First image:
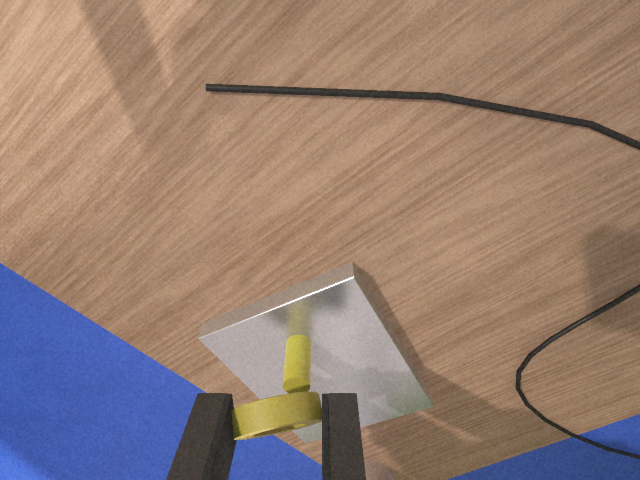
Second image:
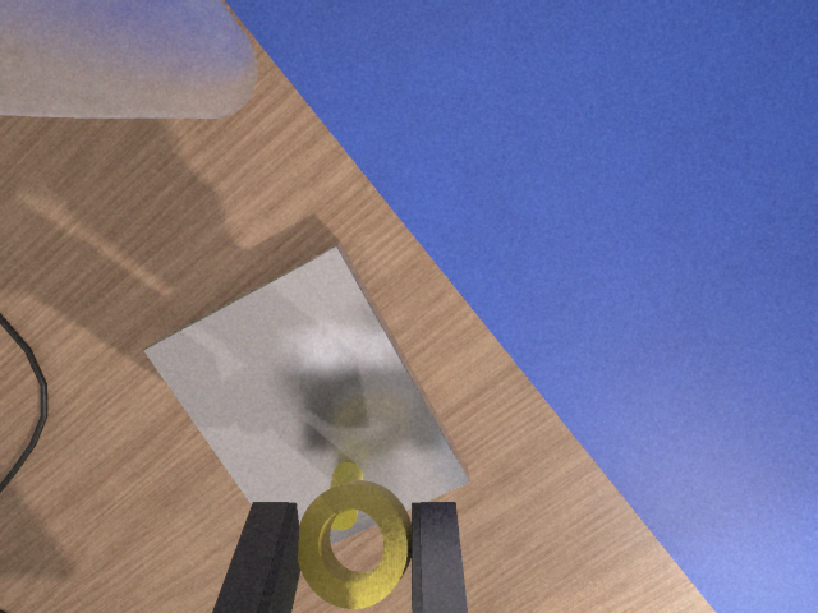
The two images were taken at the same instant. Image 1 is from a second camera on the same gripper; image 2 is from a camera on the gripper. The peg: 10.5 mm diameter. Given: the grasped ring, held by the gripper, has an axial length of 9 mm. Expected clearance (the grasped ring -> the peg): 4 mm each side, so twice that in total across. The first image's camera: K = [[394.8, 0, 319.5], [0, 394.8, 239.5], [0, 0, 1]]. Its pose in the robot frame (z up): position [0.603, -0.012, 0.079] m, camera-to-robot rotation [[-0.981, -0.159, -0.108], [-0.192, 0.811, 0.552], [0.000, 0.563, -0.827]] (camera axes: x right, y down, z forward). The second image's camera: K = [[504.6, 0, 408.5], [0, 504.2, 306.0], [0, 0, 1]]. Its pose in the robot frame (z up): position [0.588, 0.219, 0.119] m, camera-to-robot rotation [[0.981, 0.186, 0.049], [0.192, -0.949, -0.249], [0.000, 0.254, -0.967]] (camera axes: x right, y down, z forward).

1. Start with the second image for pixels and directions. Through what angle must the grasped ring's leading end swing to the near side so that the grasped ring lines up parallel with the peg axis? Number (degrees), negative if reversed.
25

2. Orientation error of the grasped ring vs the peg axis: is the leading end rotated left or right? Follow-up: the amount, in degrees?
right, 16°

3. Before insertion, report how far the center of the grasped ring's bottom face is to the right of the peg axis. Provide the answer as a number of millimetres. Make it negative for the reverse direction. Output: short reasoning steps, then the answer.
Leading end at (360, 537), peg at (339, 515)
Gap along the axis ≈ 7.7 mm
Pushed straight on, it lands at (362, 519)
Its miss has a component of 23.3 px right
Scale that way ≈ 3.31 px/mm
Offset = 23.3 / 3.31 = 7.0 mm
Answer: 7.0

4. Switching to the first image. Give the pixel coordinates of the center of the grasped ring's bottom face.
(276, 402)

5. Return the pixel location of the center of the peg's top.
(296, 386)

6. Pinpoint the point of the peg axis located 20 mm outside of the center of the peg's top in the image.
(293, 438)

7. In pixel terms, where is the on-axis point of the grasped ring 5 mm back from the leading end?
(278, 417)

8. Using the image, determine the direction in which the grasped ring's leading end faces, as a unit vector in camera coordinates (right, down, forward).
[-0.20, -0.86, 0.47]

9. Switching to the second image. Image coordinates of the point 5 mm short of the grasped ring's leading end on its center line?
(355, 541)

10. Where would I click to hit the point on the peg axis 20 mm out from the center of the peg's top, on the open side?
(329, 565)

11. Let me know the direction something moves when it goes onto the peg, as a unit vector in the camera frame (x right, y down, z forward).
[0.00, -0.25, 0.97]

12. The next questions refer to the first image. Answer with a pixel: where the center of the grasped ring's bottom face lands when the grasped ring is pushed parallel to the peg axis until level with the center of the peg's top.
(277, 384)
